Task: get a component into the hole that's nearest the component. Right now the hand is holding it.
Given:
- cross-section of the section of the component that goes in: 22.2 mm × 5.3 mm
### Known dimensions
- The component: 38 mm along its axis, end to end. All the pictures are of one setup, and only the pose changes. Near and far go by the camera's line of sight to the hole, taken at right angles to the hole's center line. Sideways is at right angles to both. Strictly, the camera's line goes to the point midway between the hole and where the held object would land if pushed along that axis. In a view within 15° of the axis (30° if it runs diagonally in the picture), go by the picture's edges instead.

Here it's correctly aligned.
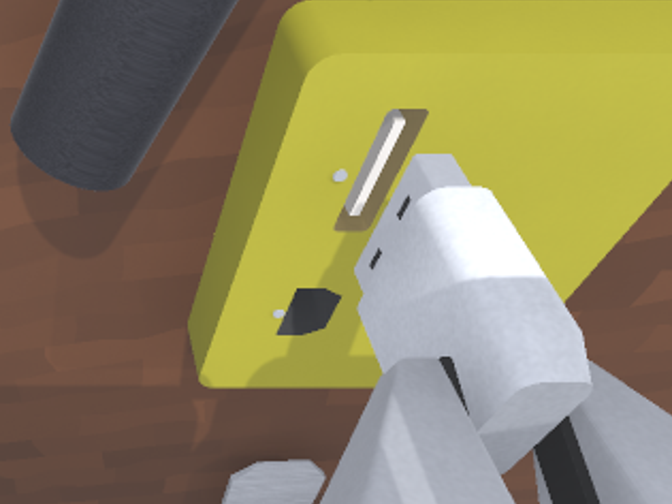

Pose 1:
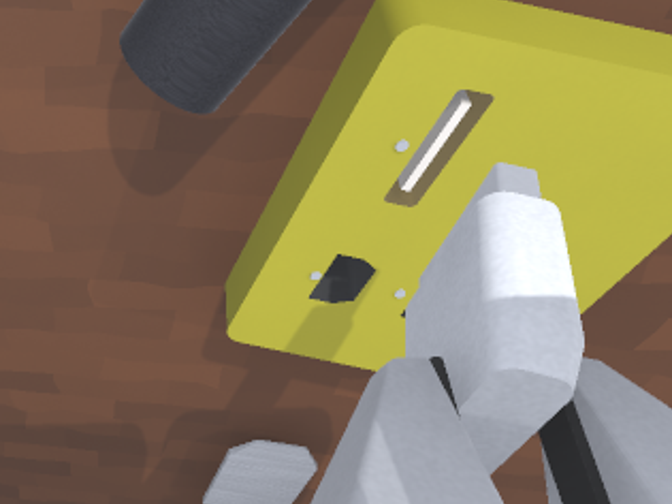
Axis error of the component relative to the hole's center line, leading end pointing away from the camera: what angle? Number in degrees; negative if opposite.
7
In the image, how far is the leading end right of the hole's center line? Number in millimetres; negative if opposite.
1
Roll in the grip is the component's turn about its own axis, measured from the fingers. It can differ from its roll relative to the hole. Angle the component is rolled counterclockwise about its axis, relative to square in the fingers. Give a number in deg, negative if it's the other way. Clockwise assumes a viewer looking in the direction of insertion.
-2
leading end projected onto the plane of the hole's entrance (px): (437, 131)

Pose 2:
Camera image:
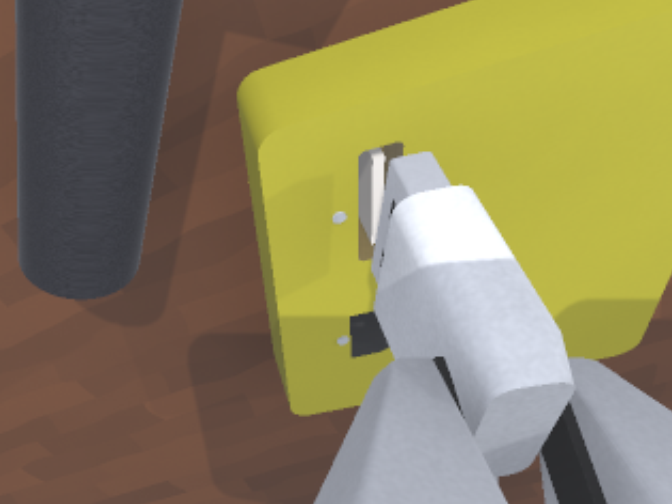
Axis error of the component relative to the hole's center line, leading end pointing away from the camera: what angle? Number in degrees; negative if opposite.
-1
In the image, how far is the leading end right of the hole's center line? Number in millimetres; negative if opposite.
2
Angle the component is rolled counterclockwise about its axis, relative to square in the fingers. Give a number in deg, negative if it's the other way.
15
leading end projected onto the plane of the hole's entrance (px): (386, 191)

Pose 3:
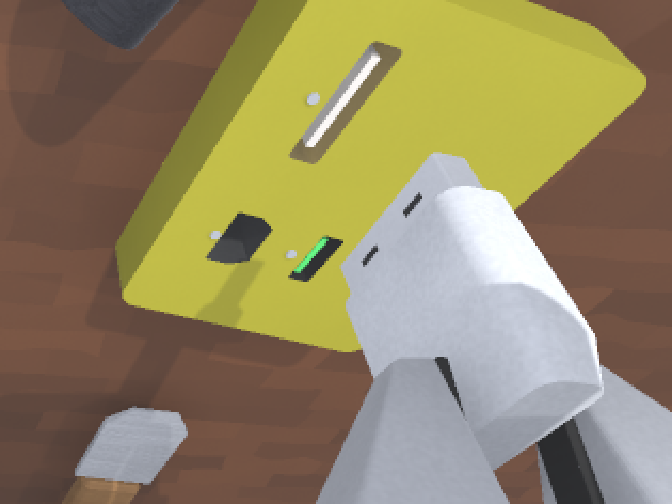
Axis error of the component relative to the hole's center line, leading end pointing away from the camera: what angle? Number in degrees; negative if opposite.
0
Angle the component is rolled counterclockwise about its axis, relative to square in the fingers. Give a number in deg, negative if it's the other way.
-12
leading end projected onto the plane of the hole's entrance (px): (342, 108)

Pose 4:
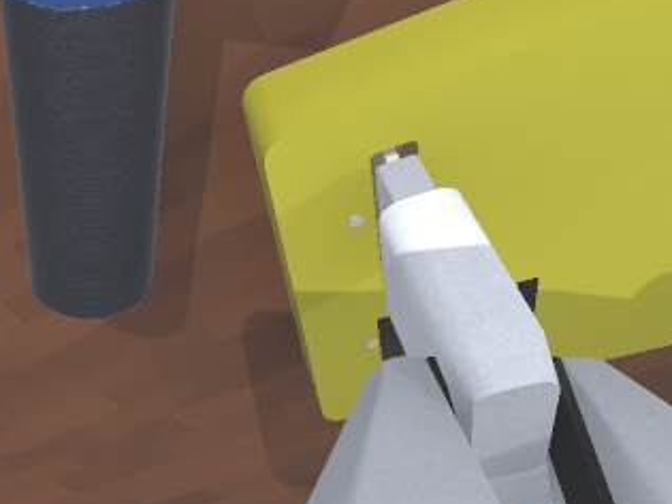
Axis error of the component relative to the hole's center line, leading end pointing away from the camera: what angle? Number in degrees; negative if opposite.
0
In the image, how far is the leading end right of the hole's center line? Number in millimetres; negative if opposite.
0
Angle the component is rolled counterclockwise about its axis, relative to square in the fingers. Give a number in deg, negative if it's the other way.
26
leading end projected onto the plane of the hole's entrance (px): (395, 208)

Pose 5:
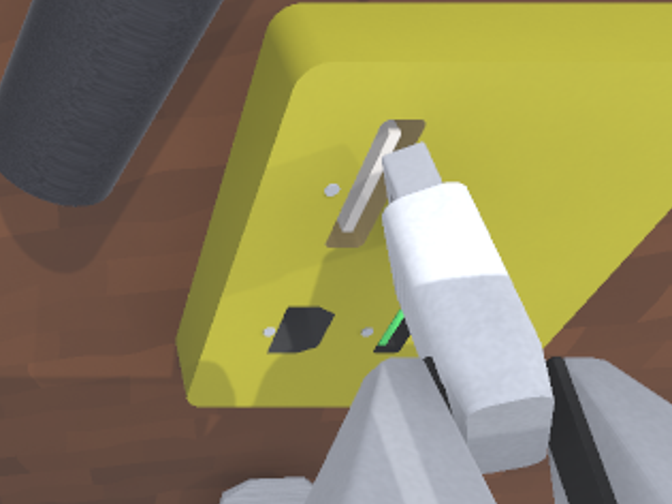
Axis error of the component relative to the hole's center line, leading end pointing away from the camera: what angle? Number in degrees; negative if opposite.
-5
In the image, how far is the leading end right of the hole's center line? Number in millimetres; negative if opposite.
4
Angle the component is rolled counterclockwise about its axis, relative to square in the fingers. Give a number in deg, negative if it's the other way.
30
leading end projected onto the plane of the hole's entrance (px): (402, 187)

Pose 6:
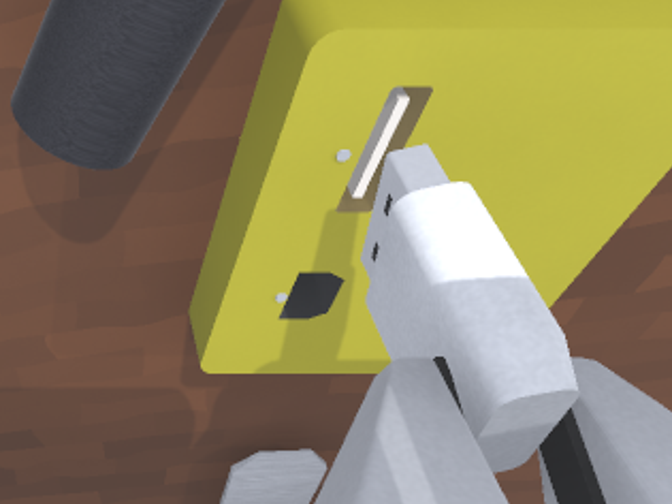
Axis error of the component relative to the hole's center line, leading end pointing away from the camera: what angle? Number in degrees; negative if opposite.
-6
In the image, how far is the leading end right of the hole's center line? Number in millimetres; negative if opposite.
-2
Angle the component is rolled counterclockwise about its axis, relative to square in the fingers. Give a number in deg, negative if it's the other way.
14
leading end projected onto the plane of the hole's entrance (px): (366, 157)

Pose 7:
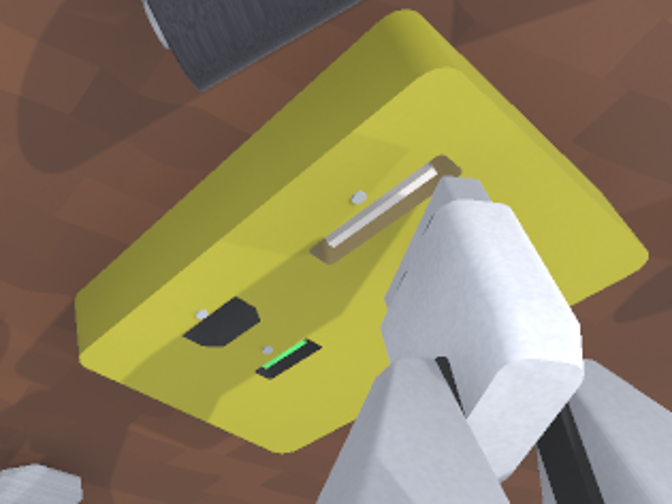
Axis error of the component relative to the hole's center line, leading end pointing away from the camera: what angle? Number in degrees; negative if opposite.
14
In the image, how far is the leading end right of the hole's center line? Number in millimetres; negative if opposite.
4
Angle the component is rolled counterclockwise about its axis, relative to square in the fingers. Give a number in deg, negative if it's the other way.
-1
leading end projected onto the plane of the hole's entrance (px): (415, 219)
